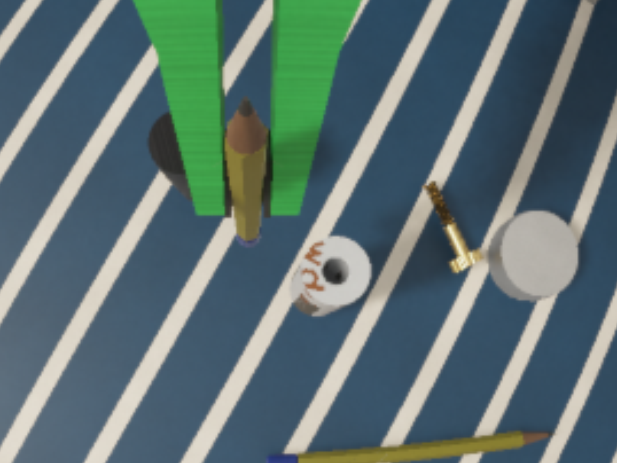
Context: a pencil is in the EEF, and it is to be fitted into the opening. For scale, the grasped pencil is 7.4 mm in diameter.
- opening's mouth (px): (336, 270)
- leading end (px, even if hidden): (248, 236)
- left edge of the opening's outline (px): (322, 270)
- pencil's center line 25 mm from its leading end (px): (248, 223)
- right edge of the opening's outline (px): (349, 270)
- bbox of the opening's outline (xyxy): [322, 257, 349, 284]
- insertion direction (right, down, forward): [0.00, 0.23, 0.97]
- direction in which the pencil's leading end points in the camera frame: [0.00, 0.20, 0.98]
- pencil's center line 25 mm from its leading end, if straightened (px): (248, 221)
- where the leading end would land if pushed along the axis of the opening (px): (248, 239)
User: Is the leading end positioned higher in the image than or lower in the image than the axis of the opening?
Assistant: higher
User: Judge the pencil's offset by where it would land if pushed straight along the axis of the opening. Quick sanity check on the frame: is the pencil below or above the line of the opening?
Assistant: Above
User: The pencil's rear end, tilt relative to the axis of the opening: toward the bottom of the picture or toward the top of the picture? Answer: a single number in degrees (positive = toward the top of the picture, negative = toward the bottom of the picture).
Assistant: -1
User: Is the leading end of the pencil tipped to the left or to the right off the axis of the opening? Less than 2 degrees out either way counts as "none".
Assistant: none
